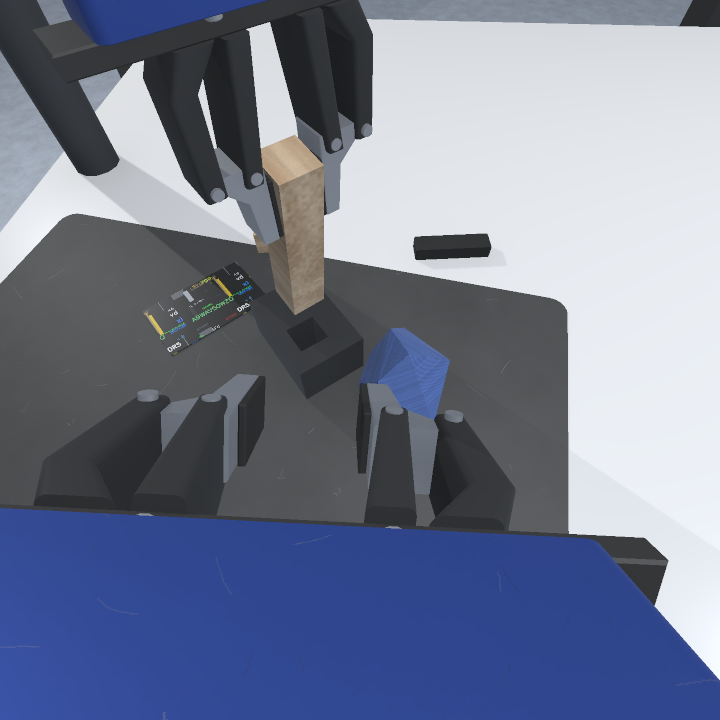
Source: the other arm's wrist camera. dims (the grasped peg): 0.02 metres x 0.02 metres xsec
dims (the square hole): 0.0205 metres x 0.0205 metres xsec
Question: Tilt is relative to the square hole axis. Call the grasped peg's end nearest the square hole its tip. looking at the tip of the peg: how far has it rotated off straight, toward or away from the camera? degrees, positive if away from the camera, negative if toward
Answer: +8°
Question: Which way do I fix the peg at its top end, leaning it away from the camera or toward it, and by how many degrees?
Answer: Away from the camera, 8°
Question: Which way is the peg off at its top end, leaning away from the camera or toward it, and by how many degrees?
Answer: Toward the camera, 8°
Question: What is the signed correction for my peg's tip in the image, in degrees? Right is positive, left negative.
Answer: 4°
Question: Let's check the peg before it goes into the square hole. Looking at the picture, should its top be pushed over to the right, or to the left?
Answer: Left
